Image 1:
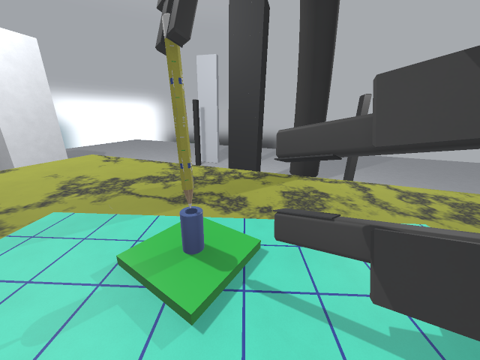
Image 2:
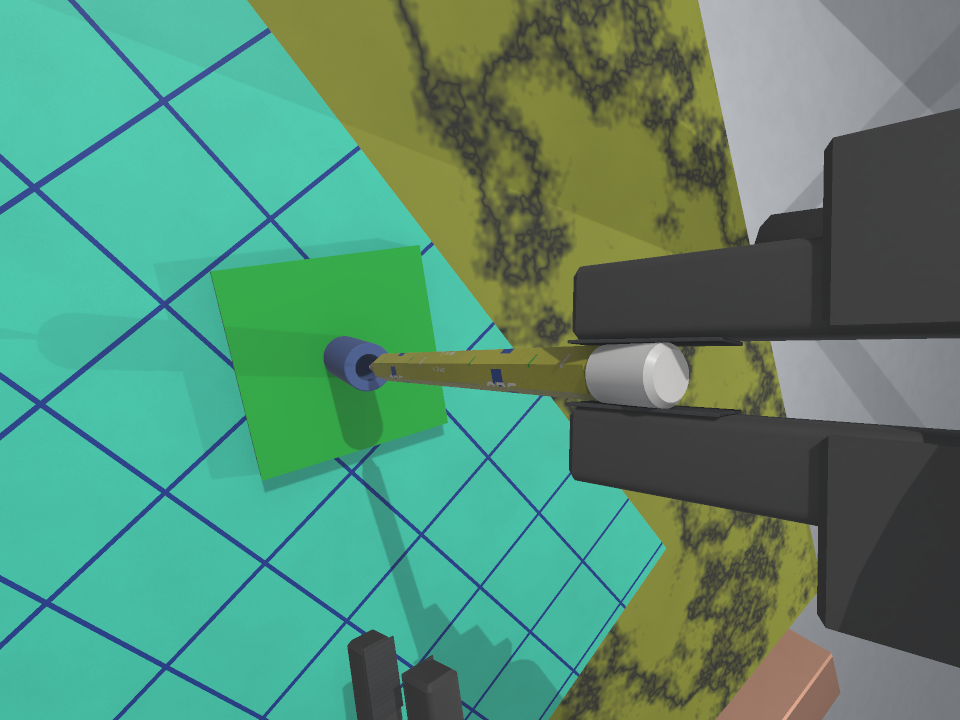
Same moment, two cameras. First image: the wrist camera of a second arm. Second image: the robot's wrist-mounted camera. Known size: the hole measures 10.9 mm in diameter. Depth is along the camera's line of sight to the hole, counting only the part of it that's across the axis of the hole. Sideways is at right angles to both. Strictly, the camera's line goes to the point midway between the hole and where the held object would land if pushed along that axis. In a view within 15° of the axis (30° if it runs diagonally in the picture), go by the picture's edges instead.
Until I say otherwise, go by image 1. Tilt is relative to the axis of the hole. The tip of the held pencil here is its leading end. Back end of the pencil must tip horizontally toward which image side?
Right

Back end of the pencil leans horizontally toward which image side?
Left

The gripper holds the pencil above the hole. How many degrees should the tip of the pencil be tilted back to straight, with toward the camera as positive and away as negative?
-6.4°

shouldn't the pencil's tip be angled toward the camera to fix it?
no
